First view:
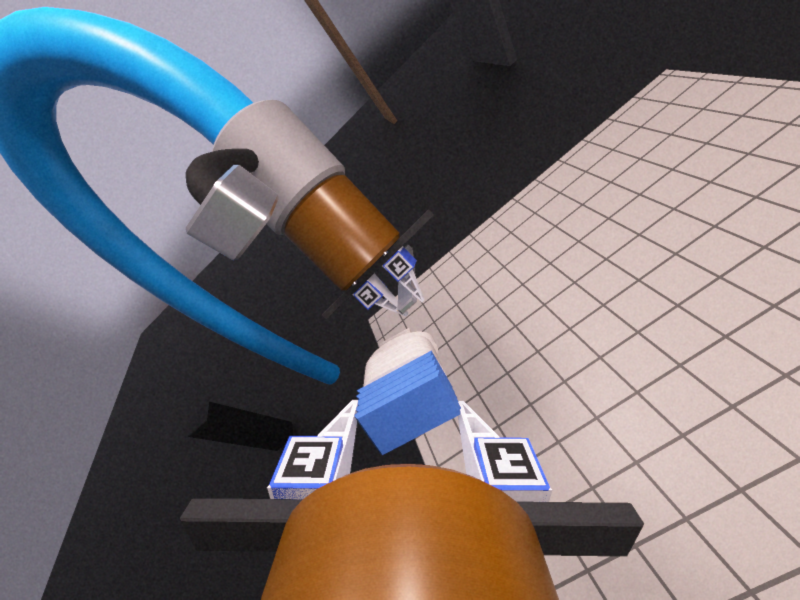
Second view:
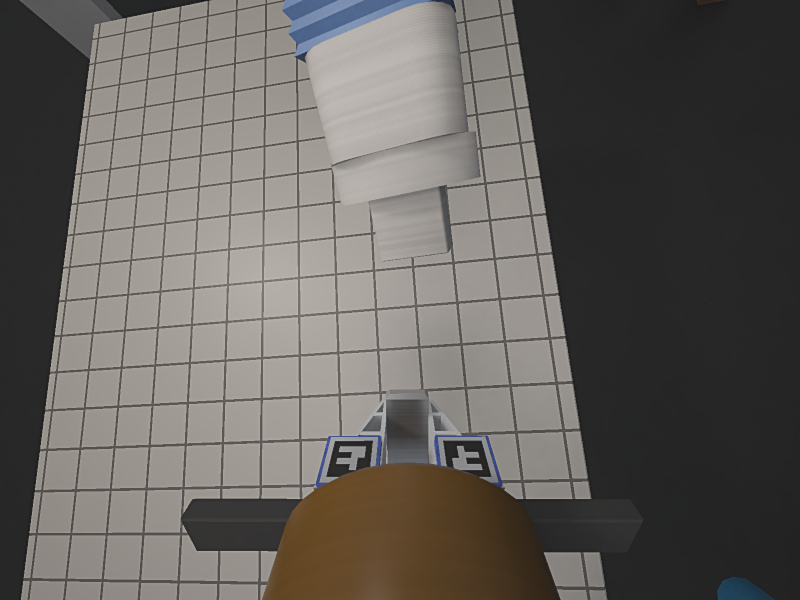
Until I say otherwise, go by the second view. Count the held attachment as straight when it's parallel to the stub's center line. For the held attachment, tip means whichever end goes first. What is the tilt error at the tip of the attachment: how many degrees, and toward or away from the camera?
5° away from the camera

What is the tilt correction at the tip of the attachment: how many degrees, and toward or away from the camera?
5° toward the camera

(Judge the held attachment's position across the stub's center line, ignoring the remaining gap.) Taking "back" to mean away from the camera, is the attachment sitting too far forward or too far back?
too far forward

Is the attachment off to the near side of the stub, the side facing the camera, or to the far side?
near

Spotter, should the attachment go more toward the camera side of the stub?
No

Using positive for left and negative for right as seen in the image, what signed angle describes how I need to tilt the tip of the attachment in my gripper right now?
10°

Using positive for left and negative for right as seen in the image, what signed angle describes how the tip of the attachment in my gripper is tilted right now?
-10°

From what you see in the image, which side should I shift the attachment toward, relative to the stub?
The left

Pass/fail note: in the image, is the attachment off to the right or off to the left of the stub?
Off to the right
